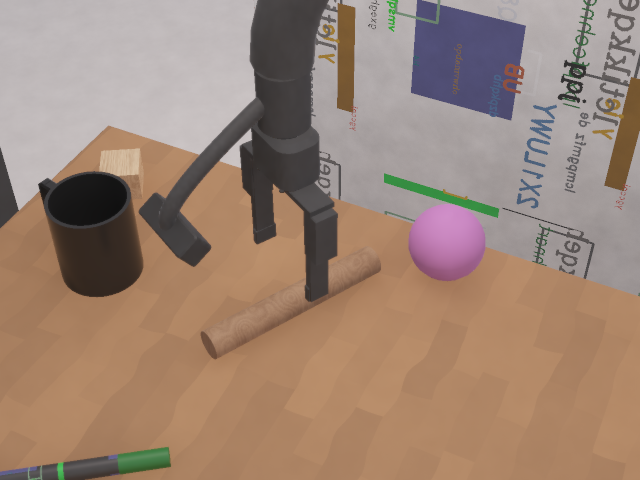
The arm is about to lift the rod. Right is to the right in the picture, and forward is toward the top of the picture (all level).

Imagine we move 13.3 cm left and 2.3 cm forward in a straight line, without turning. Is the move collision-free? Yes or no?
No
